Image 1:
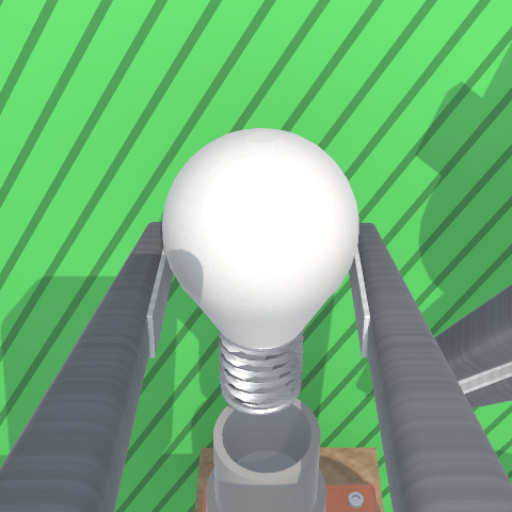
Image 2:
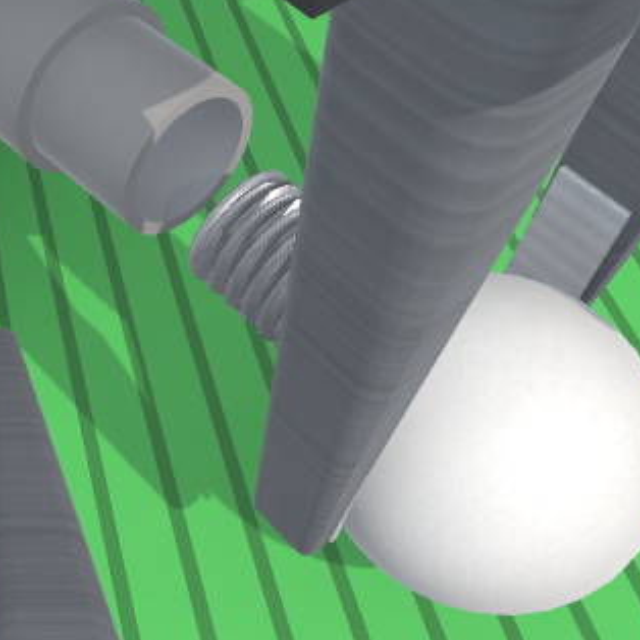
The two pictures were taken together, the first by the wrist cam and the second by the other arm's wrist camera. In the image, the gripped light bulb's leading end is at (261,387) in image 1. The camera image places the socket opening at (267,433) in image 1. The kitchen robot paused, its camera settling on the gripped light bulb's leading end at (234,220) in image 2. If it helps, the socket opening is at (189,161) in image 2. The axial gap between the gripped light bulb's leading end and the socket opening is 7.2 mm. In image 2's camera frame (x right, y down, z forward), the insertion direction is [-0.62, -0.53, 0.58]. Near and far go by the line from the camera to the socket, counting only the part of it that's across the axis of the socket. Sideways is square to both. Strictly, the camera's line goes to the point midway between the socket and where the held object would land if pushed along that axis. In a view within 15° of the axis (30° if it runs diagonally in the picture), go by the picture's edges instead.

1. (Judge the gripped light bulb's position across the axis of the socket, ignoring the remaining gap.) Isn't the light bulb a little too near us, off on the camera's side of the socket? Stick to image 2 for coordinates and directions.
No

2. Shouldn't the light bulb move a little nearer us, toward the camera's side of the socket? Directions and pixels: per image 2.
Yes

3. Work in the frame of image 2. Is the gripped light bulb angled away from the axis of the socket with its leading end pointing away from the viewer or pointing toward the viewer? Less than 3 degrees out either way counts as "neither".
Toward

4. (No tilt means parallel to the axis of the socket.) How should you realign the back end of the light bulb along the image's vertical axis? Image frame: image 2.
Tilt it up
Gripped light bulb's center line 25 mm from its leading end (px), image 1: (261,285)
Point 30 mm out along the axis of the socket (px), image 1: (268,323)
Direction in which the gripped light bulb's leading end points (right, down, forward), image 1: [-0.02, 0.92, 0.40]
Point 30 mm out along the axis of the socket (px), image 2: (380,304)
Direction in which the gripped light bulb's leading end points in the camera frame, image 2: [-0.62, -0.60, 0.50]
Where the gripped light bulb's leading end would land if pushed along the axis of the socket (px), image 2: (193,189)
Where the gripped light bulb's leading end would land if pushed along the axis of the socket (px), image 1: (260,411)
